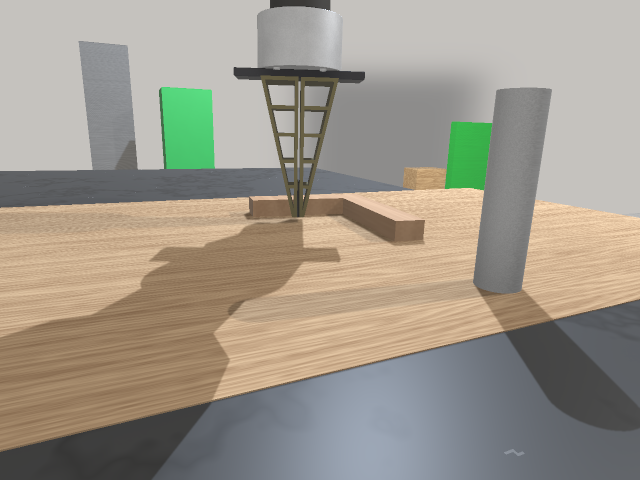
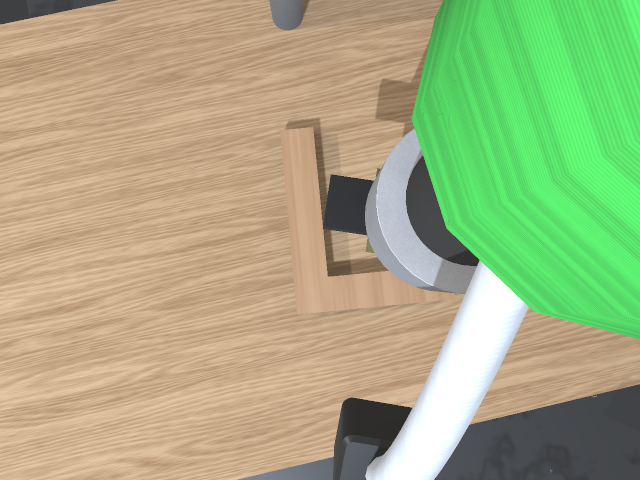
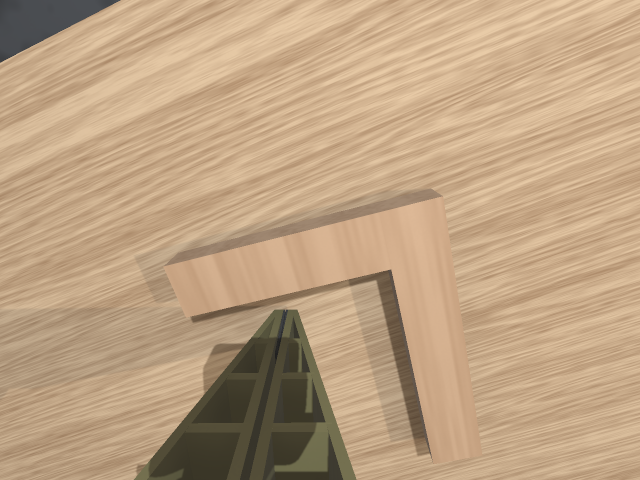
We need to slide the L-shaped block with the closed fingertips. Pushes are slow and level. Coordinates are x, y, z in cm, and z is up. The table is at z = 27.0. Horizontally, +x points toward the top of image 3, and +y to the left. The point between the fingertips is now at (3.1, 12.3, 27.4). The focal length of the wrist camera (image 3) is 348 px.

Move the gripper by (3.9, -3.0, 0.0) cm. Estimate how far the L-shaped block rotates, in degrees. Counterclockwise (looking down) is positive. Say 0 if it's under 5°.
-19
